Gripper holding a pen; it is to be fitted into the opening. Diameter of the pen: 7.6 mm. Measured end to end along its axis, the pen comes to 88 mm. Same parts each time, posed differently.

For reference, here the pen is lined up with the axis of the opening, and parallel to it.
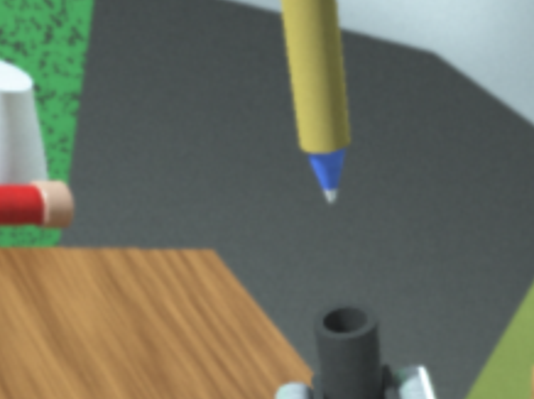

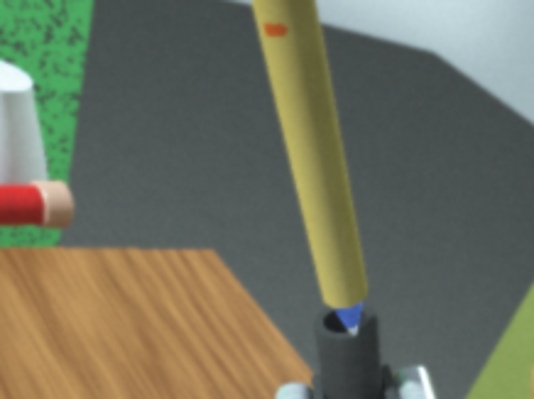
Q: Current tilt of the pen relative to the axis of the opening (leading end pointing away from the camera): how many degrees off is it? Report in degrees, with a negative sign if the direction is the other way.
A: 9
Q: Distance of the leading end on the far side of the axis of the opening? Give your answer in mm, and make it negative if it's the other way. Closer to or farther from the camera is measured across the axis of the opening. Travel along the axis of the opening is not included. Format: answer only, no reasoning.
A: -4.9
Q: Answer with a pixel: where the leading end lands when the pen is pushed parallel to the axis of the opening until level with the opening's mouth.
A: [354, 334]
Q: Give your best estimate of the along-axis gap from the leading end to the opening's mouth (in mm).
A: 0.2 mm

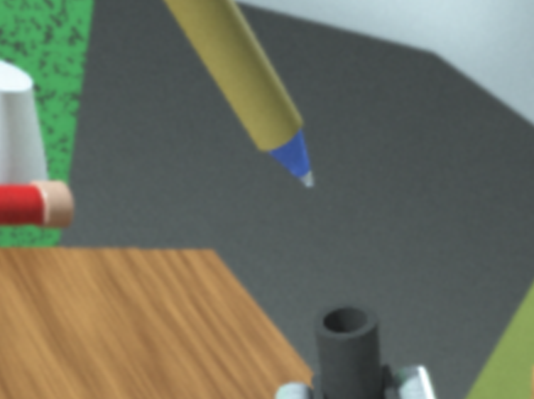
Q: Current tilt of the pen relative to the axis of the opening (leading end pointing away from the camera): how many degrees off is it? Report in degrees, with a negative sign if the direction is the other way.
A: 6
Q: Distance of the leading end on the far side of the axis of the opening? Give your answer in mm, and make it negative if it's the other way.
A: -1.8
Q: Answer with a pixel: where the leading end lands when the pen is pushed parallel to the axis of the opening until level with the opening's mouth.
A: [329, 327]
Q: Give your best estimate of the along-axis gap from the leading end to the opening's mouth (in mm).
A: 26.5 mm

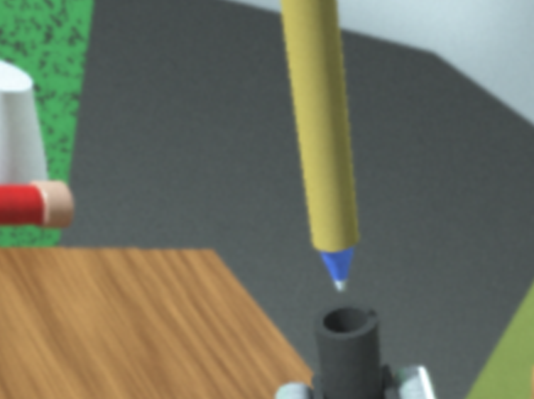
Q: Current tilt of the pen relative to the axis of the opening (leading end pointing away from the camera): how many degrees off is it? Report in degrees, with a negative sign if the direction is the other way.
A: 0
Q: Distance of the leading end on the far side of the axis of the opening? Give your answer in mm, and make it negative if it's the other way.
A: -1.4
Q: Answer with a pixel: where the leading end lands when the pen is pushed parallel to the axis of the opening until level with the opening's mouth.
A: [345, 324]
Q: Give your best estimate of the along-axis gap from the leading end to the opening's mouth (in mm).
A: 7.2 mm

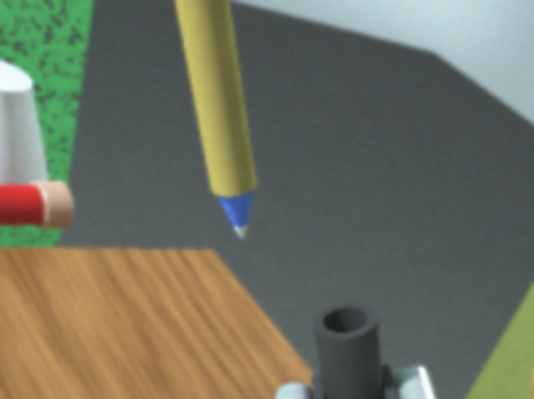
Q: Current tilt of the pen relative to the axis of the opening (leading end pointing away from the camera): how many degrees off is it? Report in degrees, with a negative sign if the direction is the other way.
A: 1
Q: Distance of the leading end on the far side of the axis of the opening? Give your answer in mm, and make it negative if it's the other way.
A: 11.2
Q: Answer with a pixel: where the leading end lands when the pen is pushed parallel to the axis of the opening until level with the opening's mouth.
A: [255, 300]
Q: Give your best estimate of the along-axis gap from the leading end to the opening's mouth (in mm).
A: 13.4 mm

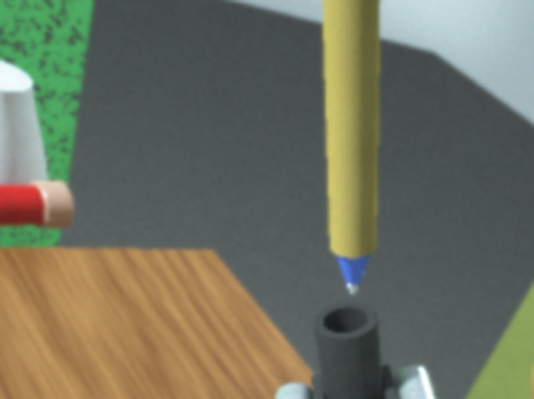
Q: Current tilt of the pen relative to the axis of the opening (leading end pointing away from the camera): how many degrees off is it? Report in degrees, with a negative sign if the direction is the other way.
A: 3
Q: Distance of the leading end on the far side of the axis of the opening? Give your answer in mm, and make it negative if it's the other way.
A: -1.3
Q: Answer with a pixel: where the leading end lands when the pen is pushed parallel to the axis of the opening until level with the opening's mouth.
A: [356, 322]
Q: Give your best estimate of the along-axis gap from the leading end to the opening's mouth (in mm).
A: 6.2 mm
